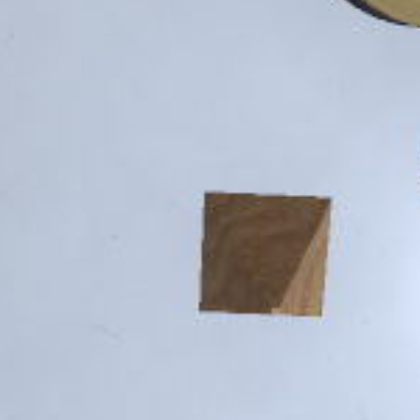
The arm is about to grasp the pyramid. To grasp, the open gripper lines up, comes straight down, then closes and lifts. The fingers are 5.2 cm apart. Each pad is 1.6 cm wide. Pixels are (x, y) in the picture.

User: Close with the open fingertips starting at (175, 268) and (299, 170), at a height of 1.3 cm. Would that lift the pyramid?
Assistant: No.
